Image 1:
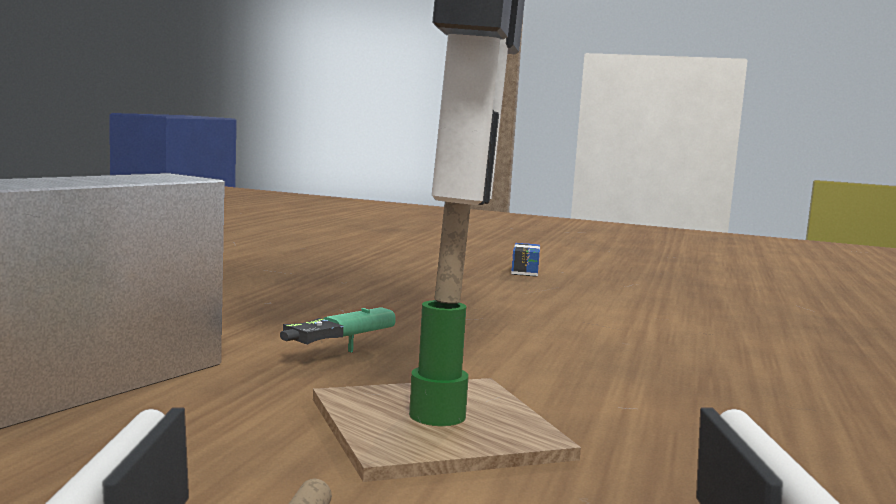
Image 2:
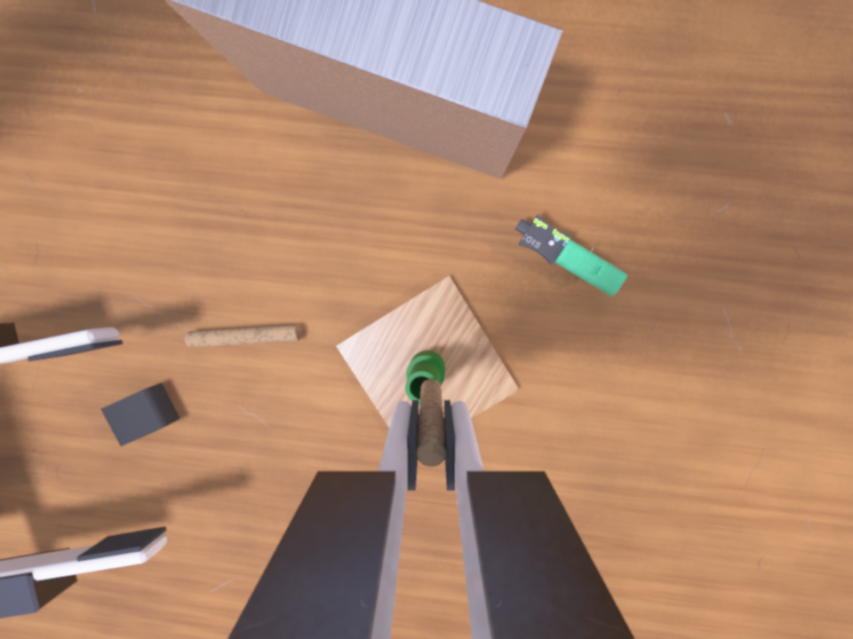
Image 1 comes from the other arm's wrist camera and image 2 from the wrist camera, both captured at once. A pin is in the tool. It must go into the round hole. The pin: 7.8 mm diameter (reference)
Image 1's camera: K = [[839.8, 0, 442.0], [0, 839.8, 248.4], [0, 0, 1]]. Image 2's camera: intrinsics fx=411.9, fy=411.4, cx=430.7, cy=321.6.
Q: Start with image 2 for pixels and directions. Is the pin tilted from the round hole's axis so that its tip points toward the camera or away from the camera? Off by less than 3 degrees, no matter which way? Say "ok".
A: ok
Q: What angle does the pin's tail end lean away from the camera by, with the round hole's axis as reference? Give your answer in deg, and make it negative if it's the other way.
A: +1
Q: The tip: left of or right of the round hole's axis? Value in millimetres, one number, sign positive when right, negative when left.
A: +4
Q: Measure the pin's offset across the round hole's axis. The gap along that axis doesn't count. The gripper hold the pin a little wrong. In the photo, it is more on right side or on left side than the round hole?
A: Right side
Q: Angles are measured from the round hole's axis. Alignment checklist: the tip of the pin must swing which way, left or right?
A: right
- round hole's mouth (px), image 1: (444, 305)
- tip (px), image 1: (447, 301)
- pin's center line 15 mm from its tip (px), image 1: (452, 251)
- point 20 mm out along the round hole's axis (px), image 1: (448, 238)
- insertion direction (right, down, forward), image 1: [-0.06, 0.99, 0.16]
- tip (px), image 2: (431, 388)
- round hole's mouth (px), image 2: (421, 387)
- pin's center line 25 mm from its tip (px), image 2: (431, 412)
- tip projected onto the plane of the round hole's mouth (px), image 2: (431, 388)
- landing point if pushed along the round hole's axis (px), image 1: (447, 302)
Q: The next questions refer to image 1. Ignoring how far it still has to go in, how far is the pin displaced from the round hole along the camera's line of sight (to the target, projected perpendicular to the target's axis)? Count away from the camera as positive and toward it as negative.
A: +4 mm
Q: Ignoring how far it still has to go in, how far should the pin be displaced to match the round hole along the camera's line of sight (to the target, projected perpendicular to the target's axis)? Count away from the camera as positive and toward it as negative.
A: -4 mm
